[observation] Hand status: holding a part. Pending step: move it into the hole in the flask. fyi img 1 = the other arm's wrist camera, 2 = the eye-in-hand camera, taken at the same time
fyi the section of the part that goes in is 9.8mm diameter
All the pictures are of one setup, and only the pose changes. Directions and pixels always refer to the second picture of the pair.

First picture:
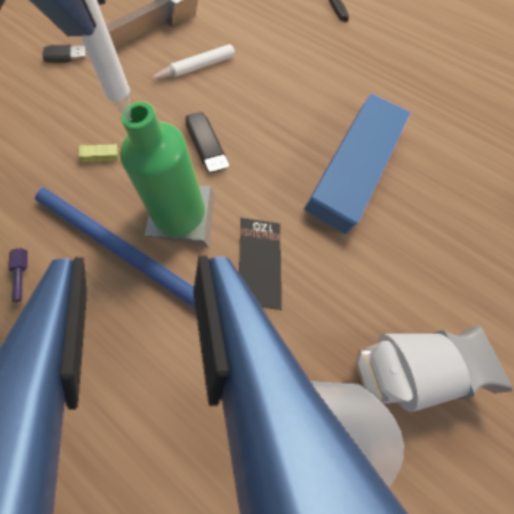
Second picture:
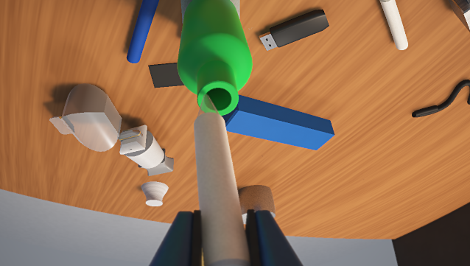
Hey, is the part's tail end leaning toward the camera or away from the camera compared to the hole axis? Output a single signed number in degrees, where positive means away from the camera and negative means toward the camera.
0
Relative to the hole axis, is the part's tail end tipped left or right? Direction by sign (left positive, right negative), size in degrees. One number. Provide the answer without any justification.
-3
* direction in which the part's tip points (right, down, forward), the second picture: [-0.11, -0.61, 0.79]

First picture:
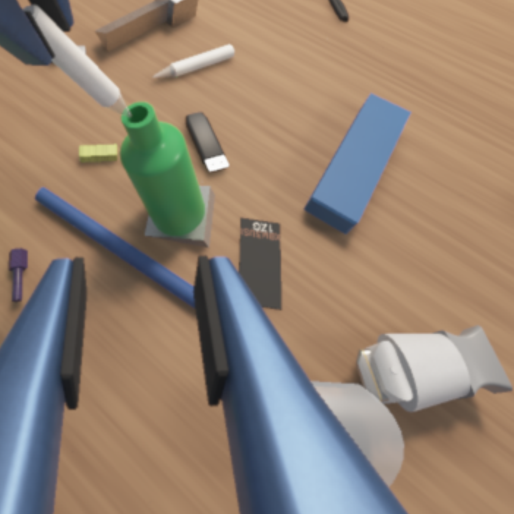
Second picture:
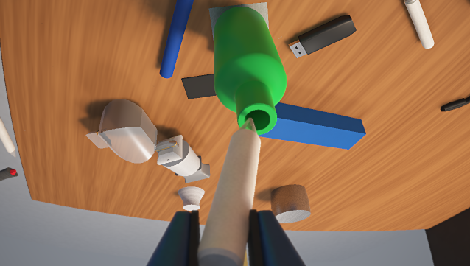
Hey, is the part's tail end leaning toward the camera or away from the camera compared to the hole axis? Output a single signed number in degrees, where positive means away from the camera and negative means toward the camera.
-12
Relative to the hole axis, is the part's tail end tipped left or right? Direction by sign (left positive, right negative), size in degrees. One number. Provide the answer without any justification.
9
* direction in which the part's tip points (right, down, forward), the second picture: [0.16, -0.45, 0.88]

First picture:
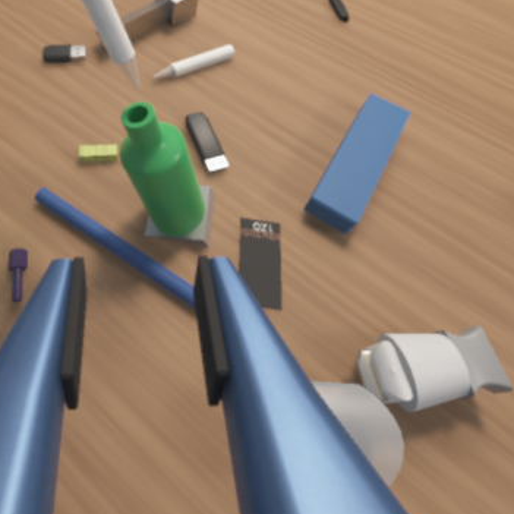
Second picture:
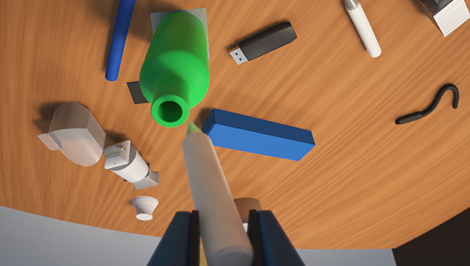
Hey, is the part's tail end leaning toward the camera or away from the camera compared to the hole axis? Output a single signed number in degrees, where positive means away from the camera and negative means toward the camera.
-10
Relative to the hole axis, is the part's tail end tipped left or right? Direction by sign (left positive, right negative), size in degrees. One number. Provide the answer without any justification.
-7
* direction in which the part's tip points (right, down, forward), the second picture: [-0.21, -0.42, 0.88]

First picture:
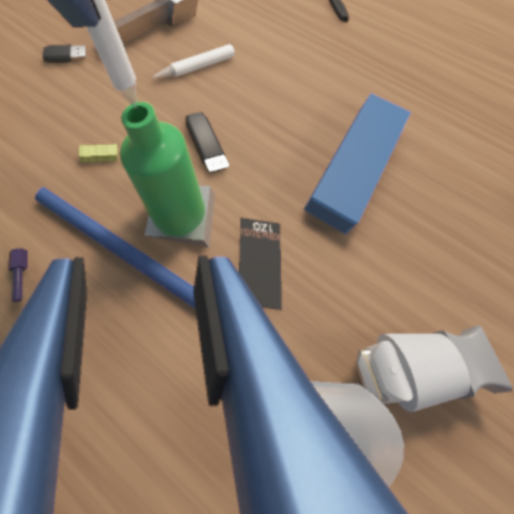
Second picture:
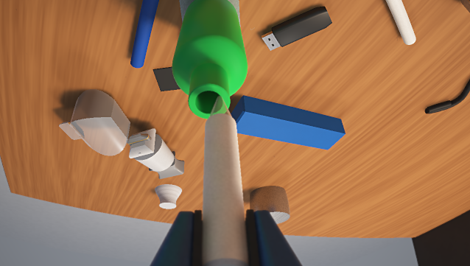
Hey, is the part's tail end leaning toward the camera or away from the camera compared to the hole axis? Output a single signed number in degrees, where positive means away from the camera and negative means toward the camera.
0
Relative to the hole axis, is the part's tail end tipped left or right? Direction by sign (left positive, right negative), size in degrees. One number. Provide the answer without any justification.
0
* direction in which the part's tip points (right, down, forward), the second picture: [-0.03, -0.60, 0.80]

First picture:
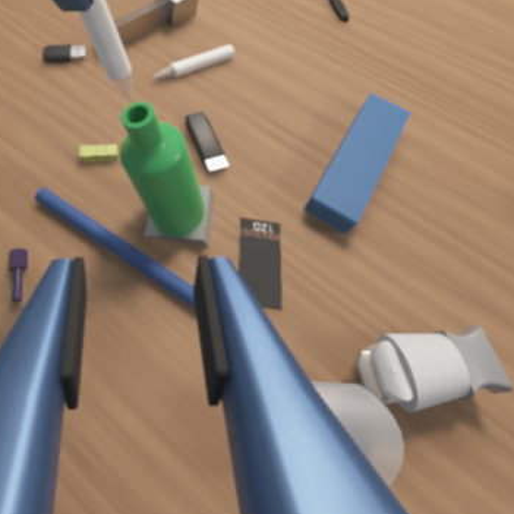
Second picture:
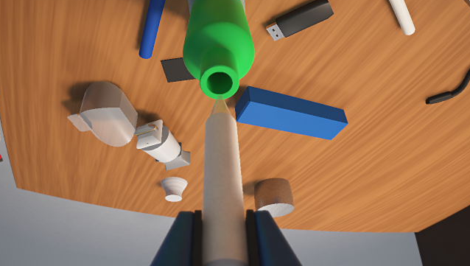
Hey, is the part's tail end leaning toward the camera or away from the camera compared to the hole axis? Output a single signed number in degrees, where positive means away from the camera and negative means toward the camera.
0
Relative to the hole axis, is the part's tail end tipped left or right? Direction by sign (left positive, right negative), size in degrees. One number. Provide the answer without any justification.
0
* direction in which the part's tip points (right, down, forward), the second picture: [-0.03, -0.60, 0.80]
